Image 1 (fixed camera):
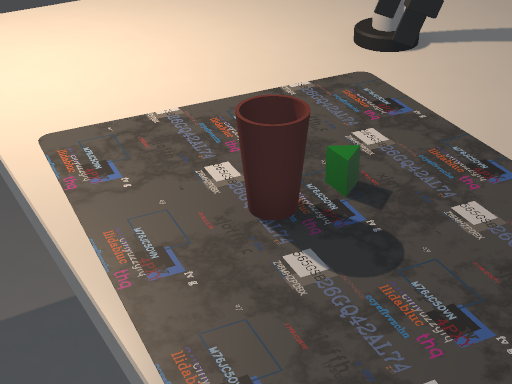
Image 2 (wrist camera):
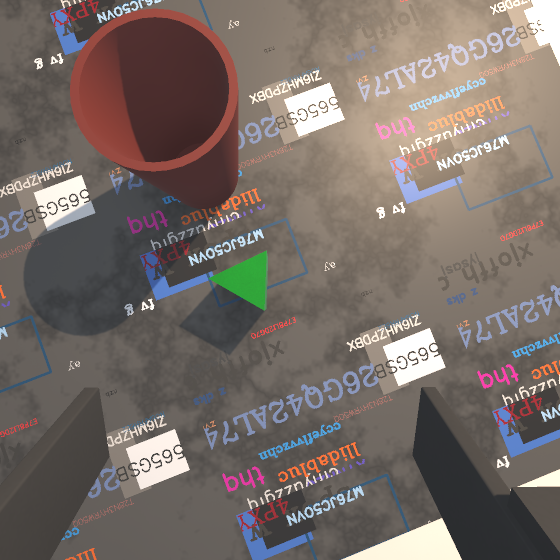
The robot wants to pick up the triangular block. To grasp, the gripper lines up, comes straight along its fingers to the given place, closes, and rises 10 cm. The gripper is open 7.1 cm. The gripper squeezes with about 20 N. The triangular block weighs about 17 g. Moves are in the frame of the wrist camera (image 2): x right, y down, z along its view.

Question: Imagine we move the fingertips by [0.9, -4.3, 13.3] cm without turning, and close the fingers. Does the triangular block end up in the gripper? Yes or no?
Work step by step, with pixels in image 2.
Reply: Open fingertips: [228, 261] and [349, 262]
Their height above the table: 2.0 cm
Way in: a finger hits the triangular block at [222, 286].
Answer: No
